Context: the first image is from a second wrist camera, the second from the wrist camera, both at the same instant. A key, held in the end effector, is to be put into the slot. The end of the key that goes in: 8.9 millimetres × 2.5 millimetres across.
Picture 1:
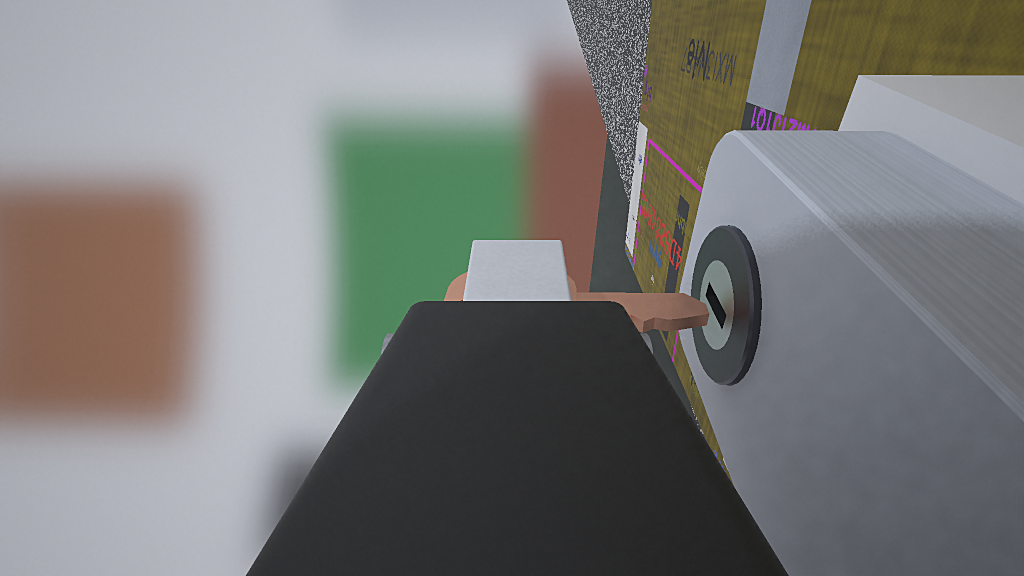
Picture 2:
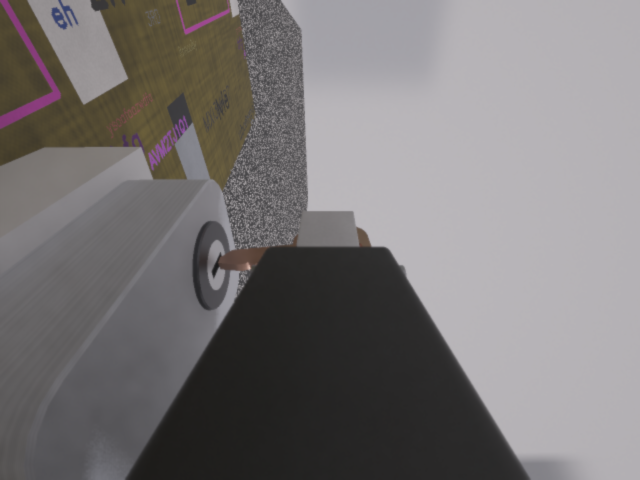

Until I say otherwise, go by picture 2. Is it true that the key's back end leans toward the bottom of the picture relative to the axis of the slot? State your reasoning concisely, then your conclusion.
Tip at (220, 263)
10 mm back along its center line: (254, 260)
If it were straight, that would be at (254, 262)
The difference has a component of 2.8 px toward the top of the picture
At about 3.39 px/mm, that's 2.8 / 3.39 = 0.8 mm
Its back end leans asin(0.8 / 10) = 5° that way, so its tip points toward the bottom of the picture
Final answer: no

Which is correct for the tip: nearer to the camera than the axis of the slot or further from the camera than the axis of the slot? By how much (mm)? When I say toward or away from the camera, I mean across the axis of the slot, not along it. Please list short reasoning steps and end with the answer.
Picture 2: tip at (220, 263), slot at (217, 264)
Picture 1: tip at (706, 314), slot at (715, 304)
Let g be the gap along the axis, d the offset away from picture 2's camera, and s the offset downward in picture 2
s ≈ -0.5 mm
In picture 2 it looks 0.9 mm out along the axis: 0.94 g + 0.34 d = 0.9
In picture 1 it looks 1.6 mm across the axis (down is positive): -0.97 d - 0.23 s = 1.6
Solving: g = 1.5 mm, d = -1.5 mm
Final answer: 1.5 mm nearer
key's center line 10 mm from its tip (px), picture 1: (645, 314)
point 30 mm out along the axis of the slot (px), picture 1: (536, 303)
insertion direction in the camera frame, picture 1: [1.00, 0.01, -0.01]
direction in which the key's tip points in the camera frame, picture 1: [1.00, 0.00, -0.10]
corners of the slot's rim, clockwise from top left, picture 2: (220, 251), (222, 258), (213, 279), (211, 271)
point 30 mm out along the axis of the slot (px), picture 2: (317, 263)
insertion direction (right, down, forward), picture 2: [-1.00, 0.01, -0.01]
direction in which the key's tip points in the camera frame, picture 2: [-1.00, 0.09, -0.03]
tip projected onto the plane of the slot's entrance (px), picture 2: (215, 263)
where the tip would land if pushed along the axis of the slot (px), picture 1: (715, 314)
